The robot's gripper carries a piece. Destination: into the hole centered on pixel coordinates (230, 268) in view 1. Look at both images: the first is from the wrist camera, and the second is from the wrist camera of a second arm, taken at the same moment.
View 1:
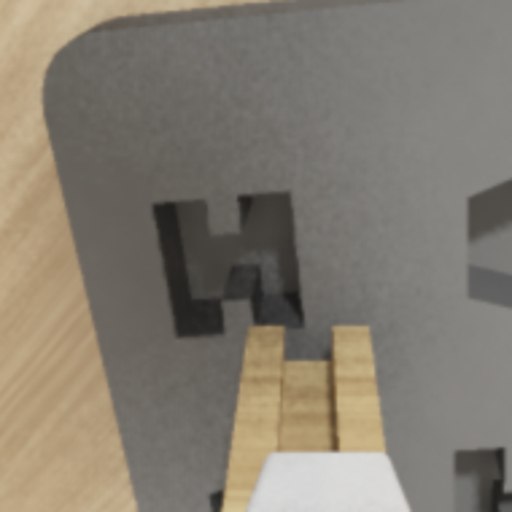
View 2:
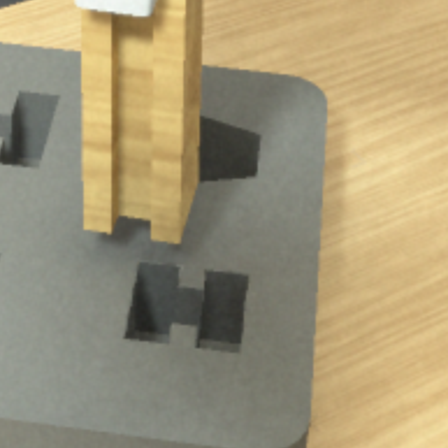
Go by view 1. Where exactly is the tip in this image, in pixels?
(309,383)
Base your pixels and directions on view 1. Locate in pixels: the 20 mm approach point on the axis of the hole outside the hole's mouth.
(216,312)
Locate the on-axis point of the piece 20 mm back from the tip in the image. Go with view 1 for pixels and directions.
(309,438)
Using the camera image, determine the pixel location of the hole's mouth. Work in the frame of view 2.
(187,304)
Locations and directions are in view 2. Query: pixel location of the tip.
(141,205)
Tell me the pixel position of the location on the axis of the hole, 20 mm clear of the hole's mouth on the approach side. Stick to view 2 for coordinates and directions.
(194,224)
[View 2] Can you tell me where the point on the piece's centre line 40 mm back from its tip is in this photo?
(143,38)
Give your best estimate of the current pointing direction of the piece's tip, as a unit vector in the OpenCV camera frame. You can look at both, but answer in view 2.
[0.00, 0.86, 0.51]
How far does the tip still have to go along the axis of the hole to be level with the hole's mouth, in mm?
9 mm
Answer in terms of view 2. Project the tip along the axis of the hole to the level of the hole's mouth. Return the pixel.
(139,241)
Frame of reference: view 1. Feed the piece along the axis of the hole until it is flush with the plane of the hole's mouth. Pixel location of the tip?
(311,361)
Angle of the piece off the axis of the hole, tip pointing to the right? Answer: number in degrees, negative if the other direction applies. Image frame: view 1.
-2.1
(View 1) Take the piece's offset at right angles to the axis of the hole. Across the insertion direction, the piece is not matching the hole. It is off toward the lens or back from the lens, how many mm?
Back from the lens, 12 mm.
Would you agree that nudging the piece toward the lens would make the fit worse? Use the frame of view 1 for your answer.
No
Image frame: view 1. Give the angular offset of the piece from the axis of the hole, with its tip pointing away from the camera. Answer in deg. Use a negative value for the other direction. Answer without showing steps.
0.9
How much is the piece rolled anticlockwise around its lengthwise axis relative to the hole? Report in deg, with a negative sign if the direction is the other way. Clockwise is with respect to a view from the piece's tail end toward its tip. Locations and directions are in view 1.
-5.1
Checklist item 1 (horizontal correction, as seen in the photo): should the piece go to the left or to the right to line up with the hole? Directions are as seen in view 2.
Right
